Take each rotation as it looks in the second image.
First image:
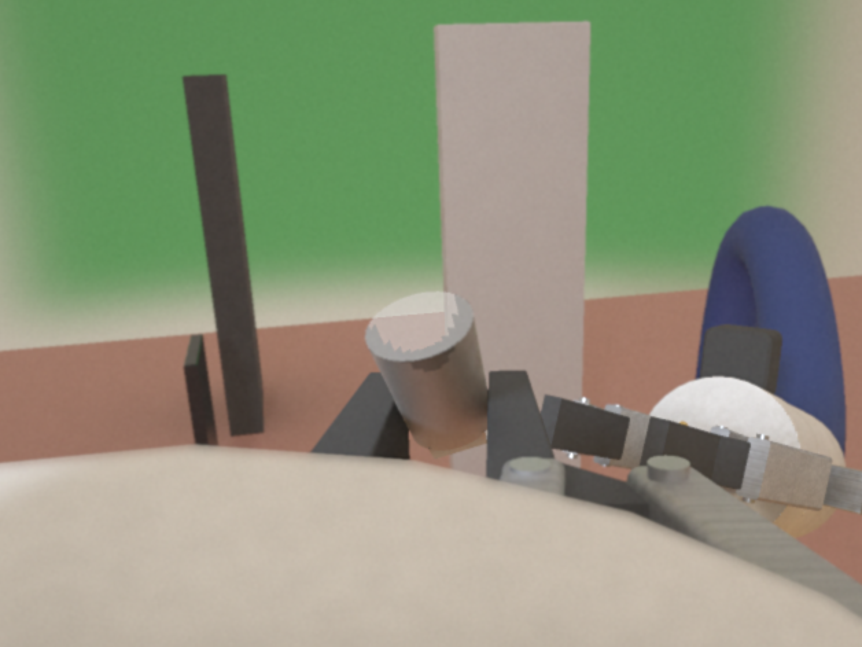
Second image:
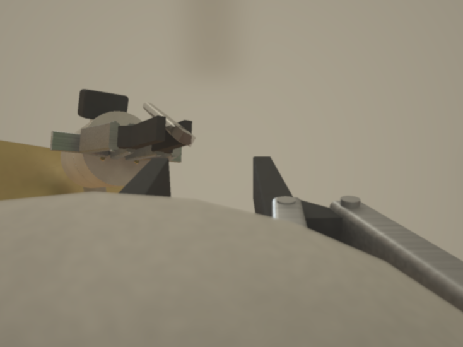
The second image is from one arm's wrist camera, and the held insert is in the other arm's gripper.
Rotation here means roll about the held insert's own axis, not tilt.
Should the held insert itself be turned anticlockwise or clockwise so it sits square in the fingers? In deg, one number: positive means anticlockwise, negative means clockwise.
16
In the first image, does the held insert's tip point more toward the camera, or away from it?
Away
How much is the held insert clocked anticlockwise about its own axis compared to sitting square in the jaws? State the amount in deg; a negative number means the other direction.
-16
